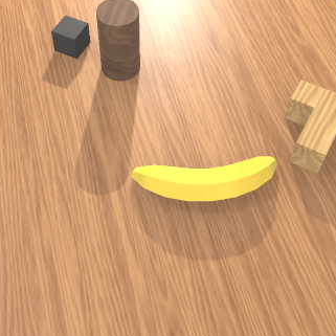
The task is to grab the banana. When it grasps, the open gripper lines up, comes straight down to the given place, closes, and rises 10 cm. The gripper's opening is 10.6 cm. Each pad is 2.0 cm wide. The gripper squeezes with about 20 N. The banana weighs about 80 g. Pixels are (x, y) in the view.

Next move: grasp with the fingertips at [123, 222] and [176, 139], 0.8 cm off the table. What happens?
It's held firmly, and lifts cleanly.
